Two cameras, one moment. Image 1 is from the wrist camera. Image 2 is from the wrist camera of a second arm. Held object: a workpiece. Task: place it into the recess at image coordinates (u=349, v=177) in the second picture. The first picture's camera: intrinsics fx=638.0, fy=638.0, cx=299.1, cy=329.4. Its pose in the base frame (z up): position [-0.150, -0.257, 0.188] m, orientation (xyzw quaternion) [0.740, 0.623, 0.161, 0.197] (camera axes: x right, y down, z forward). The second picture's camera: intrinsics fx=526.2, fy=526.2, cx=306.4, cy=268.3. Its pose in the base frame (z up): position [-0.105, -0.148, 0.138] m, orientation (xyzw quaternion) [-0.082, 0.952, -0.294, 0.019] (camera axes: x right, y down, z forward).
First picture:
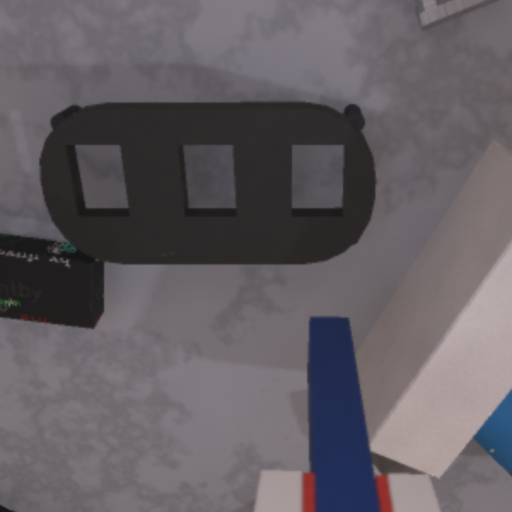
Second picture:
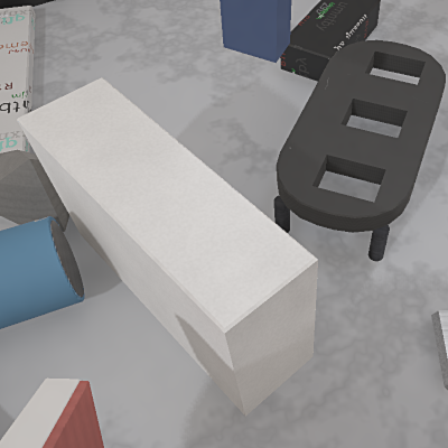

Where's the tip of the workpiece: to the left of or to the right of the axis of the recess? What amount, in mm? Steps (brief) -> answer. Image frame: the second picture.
Tip at (257, 45), recess at (349, 177)
Gap along the axis ≈ 39.1 mm
Pushed straight in, it lands at (265, 160)
Its miss has a component of 84.6 px left
Scale that way ≈ 3.25 px/mm
Offset = 84.6 / 3.25 = 26.0 mm
So: 26.0 mm left
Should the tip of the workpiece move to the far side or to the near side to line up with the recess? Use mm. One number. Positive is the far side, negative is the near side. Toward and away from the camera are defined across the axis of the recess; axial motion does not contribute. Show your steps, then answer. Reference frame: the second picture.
The second picture: tip at (257, 45), recess at (349, 177)
The first picture: tip at (327, 343), recess at (318, 181)
Let g be the gap along the axis, d the offset away from the second picture's camera, and s the offset to the right in the second picture
s ≈ -26.1 mm
In the second picture it looks 30.0 mm out along the axis: 0.7 g + 0.71 d + 0.08 s = 30.0
In the first picture it looks -0.1 mm across the axis (right is positive): -0.97 d - 0.25 s = -0.1
Solving: g = 38.9 mm, d = 6.8 mm
So: -6.8
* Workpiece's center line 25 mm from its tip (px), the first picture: (332, 402)
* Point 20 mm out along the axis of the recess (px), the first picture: (319, 205)
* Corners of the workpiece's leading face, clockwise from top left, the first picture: (309, 315), (348, 316), (345, 370), (307, 369)
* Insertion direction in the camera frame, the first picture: [0.01, -0.49, 0.87]
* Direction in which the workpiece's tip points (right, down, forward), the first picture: [0.00, -0.44, 0.90]
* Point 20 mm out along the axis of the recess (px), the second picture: (355, 125)
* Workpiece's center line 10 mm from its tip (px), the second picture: (256, 7)
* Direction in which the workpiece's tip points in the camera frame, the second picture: [-0.06, 0.54, 0.84]
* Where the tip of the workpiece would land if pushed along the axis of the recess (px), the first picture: (323, 273)
